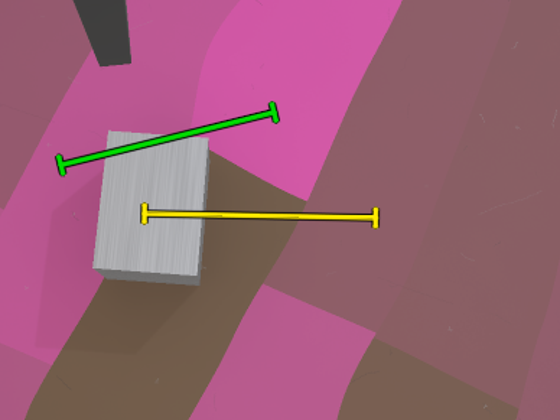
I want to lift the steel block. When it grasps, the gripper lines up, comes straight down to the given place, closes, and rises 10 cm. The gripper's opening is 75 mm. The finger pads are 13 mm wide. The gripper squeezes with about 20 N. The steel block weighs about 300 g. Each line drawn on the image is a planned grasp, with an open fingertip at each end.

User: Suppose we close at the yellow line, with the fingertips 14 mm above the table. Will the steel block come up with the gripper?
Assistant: No
